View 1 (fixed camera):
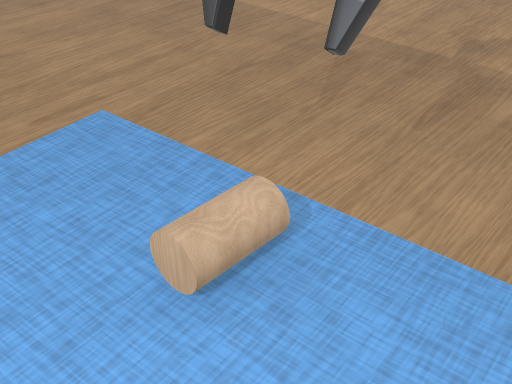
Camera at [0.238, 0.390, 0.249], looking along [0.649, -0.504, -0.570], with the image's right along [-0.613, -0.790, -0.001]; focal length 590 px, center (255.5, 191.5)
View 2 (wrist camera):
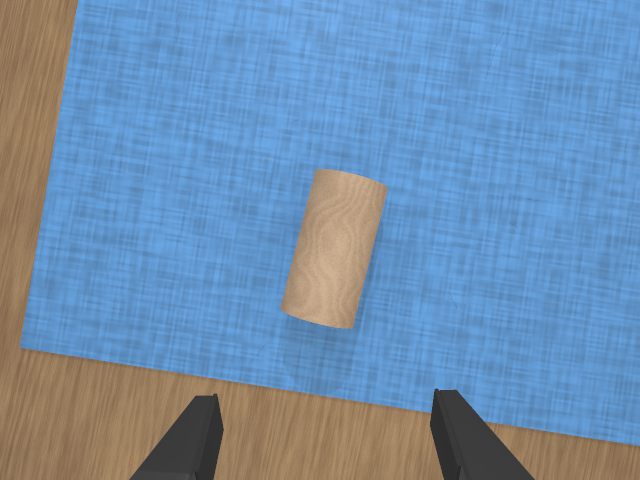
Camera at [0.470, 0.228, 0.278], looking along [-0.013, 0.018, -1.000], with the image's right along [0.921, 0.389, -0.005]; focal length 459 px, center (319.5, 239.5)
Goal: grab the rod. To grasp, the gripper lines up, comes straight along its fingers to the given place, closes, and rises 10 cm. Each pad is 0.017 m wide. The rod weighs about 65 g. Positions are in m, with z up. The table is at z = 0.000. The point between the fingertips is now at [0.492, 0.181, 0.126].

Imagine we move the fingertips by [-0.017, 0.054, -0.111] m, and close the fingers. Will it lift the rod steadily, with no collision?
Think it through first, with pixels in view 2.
Open fingertips: [273, 243] and [394, 240]
Their height above the table: 0.015 m
Way in: clear.
The fingers overlap it by 0.036 m from their tips.
Width at the pads: 0.048 m
Once gripped, the pads press on it about 10° from head-on.
Weight: about 65 g
Center of mass: [334, 248]
The pads can hold that.
Answer: Yes.

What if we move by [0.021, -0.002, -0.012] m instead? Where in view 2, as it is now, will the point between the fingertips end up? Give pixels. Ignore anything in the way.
[379, 426]

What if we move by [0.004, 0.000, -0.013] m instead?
[336, 401]
